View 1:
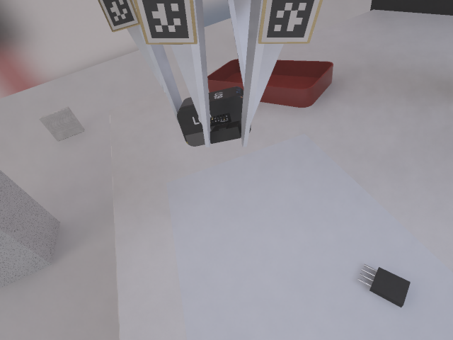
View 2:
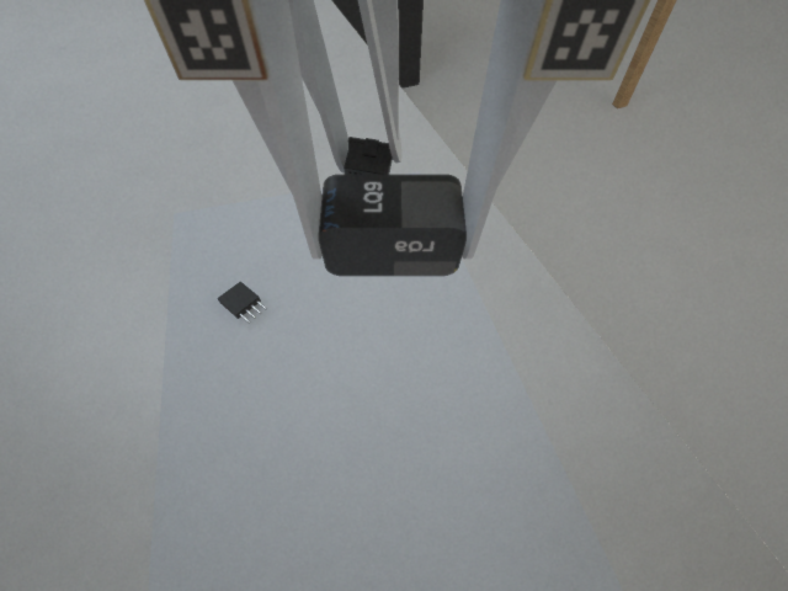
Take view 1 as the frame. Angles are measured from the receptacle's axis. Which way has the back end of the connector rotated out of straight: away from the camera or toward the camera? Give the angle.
Toward the camera, 5°
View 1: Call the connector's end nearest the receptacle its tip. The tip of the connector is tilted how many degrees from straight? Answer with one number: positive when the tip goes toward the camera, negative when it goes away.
-5°
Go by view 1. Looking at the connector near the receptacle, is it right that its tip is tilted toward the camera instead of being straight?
No
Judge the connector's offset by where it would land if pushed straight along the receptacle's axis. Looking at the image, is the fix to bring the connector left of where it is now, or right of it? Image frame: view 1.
The fix is to bring it left.
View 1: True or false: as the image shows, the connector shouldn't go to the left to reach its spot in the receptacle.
False
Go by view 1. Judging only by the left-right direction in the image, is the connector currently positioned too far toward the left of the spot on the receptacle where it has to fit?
No
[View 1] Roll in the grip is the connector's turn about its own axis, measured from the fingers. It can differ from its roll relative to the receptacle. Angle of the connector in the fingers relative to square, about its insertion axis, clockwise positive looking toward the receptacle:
-16°
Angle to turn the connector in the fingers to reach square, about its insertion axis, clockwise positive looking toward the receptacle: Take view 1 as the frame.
+16°
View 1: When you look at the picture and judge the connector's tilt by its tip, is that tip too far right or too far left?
The tip is too far right.
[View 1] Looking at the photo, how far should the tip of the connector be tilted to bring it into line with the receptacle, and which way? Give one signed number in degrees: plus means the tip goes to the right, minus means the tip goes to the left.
-11°
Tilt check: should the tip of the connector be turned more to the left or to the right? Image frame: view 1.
left
